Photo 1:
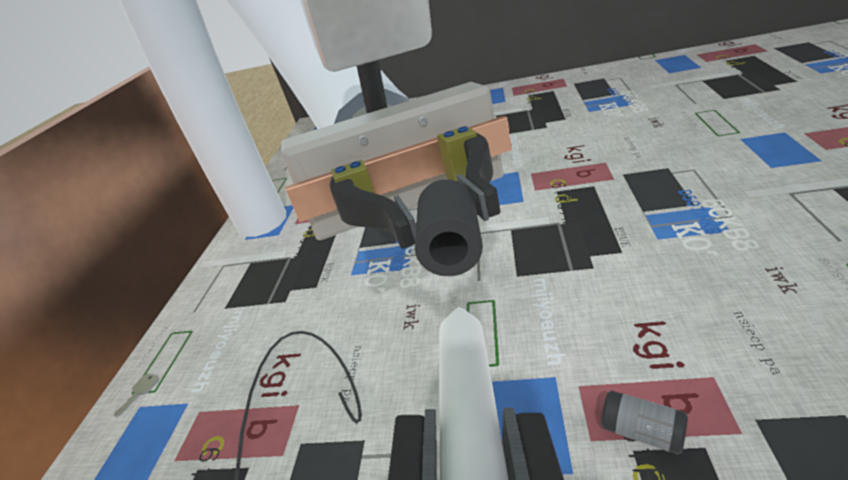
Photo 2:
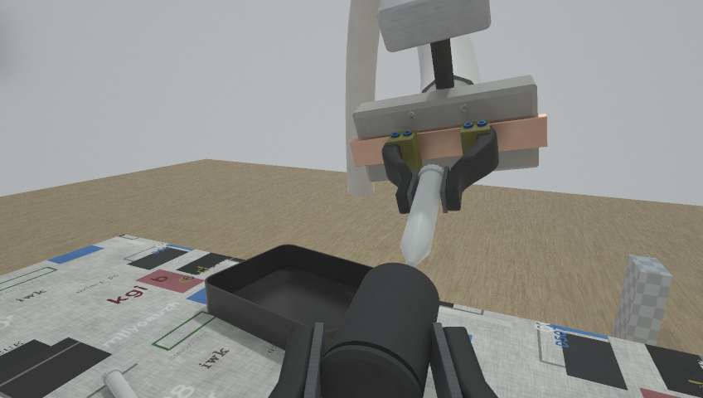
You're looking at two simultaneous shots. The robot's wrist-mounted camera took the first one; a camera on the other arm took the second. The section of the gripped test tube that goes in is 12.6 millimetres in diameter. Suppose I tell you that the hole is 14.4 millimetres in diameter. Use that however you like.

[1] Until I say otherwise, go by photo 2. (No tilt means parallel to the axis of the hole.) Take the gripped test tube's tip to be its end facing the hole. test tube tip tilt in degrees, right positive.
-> 3
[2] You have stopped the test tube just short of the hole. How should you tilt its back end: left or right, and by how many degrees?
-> Right, 3°
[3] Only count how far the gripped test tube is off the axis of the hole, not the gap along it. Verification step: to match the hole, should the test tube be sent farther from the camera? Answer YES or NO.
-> NO
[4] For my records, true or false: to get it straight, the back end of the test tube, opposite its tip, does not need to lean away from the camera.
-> False
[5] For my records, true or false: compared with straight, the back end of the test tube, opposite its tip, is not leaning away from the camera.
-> True
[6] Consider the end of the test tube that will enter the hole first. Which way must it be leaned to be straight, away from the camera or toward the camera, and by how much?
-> Toward the camera, 8°
